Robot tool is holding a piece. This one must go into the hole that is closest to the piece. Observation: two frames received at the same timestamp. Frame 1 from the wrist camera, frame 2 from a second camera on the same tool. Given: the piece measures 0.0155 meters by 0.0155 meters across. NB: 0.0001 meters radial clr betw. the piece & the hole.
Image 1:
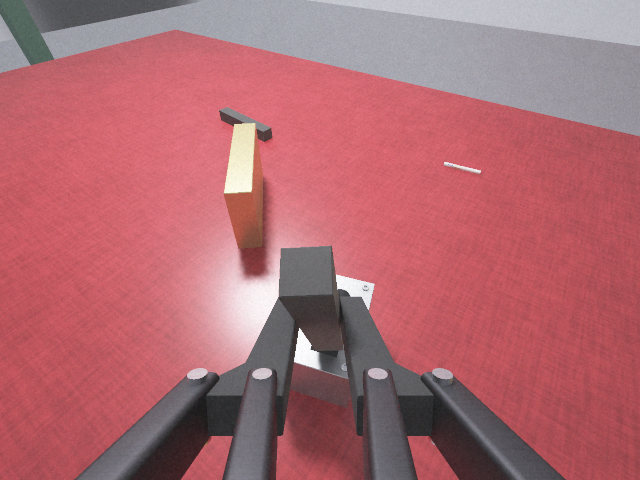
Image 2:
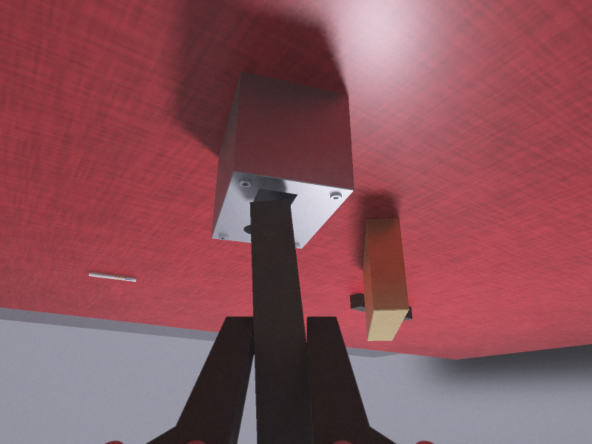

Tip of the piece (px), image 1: [329, 336]
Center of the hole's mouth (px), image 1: [327, 341]
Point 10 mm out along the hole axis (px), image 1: [327, 332]
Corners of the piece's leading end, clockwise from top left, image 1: [315, 323], [342, 322], [343, 350], [315, 351]
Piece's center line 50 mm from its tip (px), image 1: [321, 314]
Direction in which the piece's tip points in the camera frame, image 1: [0.09, 0.46, 0.88]
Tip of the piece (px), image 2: [271, 213]
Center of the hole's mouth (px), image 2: [273, 200]
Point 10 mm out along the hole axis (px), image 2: [273, 222]
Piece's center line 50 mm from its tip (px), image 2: [279, 327]
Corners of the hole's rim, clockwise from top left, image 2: [259, 188], [298, 194], [287, 211], [250, 206]
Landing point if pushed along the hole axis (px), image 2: [271, 200]
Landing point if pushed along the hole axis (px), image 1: [328, 341]

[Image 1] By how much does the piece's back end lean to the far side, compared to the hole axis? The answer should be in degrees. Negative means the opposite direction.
-17

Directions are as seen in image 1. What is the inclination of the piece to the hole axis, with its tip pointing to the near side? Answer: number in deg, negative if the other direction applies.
-17

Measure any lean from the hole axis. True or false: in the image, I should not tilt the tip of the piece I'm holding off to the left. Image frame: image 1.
False

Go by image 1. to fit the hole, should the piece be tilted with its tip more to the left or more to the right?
left

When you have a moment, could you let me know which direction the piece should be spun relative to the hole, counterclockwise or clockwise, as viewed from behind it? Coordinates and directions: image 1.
Clockwise

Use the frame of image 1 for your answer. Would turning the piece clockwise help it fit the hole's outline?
Yes.

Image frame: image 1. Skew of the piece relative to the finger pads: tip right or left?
Right

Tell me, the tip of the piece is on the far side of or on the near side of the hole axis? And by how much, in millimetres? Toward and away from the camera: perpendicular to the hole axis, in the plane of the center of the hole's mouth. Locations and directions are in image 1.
Near side, 0.1 mm

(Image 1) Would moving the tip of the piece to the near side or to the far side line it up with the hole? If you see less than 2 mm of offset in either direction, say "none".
none

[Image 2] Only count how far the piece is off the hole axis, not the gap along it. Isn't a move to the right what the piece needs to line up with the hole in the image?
Yes

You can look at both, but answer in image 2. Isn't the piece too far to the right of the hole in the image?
No
